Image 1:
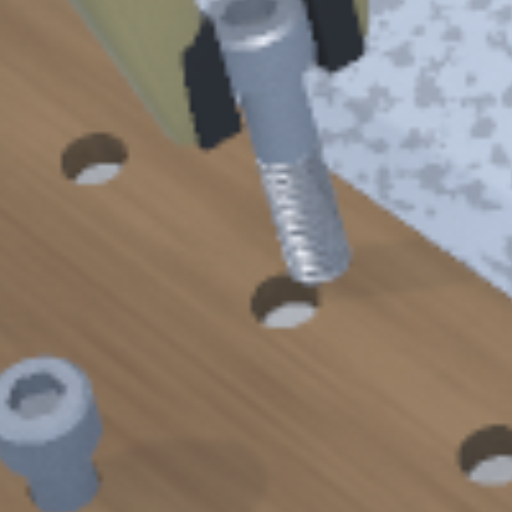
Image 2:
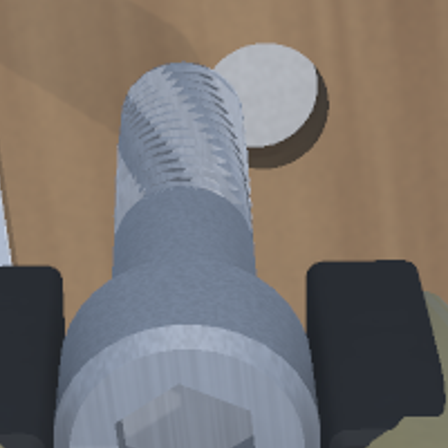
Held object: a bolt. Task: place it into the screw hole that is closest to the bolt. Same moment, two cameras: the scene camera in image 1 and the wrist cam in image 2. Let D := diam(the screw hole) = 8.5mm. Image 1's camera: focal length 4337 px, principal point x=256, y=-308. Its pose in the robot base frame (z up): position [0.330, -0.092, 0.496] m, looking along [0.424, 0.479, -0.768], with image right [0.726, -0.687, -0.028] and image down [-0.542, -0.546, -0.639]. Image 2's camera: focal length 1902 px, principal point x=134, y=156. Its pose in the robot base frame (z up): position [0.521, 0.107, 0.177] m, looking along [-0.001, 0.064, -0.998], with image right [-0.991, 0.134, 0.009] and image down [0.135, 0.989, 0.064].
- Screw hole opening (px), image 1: x=285, y=300
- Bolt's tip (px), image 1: x=319, y=263
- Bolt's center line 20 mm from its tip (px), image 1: x=283, y=133
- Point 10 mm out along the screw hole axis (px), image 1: x=272, y=245
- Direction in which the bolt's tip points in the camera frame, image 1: [0.22, 0.83, 0.51]
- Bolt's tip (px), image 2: x=181, y=116
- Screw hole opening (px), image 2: x=264, y=106
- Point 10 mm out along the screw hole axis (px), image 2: x=281, y=145
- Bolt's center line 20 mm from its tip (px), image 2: x=183, y=264
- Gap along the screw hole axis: 2.1 mm
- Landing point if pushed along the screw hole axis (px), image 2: x=179, y=108
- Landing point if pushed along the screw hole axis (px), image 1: x=322, y=275
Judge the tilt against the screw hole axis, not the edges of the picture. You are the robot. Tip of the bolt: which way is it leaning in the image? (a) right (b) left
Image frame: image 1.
a
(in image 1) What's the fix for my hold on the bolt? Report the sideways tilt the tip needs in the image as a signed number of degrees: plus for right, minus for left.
-2°
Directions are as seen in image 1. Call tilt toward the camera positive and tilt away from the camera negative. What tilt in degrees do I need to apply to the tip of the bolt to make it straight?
-10°
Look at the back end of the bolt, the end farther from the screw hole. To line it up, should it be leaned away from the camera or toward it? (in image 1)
Toward it
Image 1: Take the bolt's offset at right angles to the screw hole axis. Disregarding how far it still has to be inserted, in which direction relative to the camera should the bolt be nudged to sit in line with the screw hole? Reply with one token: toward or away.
toward
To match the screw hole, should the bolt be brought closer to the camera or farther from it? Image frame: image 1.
Closer
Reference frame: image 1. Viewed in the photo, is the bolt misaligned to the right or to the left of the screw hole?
Right
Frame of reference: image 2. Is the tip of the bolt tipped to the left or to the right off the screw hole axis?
Right
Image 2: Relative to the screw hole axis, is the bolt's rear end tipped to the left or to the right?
Left
